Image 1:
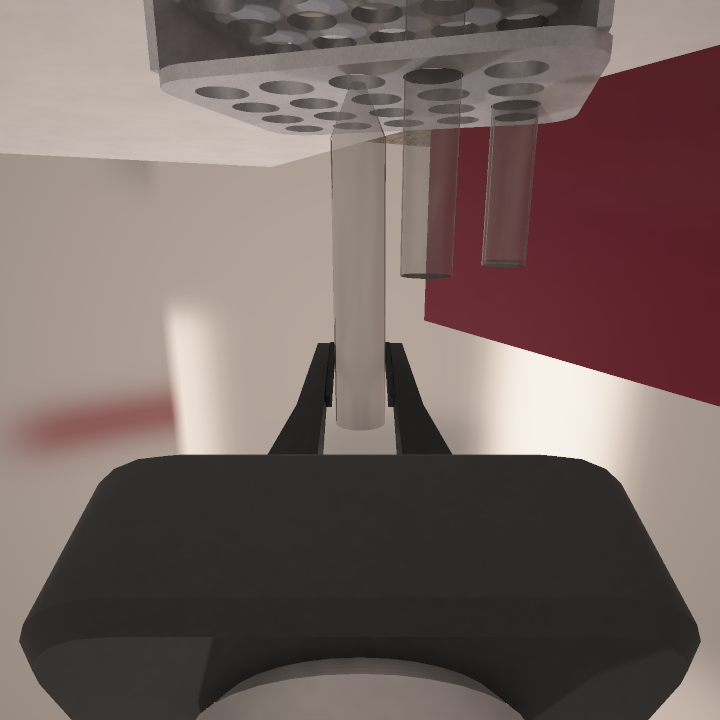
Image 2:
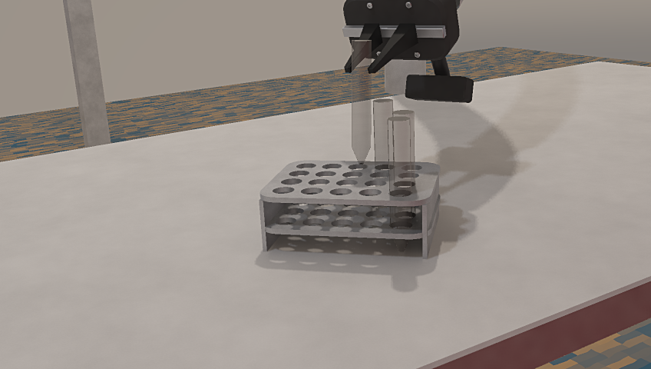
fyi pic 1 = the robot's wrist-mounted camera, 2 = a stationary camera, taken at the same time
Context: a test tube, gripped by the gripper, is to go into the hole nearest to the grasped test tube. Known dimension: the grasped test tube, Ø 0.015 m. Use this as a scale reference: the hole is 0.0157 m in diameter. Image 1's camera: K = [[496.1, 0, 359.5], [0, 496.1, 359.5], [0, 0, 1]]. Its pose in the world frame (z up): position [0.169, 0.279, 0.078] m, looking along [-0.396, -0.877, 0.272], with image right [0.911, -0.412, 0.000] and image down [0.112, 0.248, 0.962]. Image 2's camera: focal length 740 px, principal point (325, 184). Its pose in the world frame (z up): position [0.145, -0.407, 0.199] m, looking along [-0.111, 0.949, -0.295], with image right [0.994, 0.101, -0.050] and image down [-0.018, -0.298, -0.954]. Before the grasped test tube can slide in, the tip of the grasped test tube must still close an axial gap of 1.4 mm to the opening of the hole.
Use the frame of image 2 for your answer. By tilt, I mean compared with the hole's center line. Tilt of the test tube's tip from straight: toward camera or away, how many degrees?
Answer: Toward, 3°
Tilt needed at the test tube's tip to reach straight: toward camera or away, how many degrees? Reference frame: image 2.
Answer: Away, 3°
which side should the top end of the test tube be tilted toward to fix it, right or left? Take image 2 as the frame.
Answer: left
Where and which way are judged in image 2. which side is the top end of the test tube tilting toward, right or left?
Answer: right
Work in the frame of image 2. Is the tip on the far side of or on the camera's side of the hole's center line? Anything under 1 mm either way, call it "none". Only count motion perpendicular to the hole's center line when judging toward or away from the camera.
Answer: far side
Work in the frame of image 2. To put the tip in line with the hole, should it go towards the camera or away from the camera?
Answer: towards
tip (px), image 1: (357, 83)
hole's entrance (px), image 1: (357, 82)
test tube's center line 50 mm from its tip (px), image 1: (359, 275)
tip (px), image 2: (361, 163)
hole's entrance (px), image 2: (358, 166)
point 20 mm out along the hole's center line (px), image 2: (357, 141)
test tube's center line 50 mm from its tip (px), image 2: (361, 99)
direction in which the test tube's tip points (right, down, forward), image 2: [0.01, 0.97, 0.24]
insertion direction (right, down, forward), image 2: [0.05, 0.95, 0.29]
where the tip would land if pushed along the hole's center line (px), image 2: (361, 165)
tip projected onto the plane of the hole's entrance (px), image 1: (357, 77)
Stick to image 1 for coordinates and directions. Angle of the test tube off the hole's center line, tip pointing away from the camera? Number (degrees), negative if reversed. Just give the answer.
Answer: 4
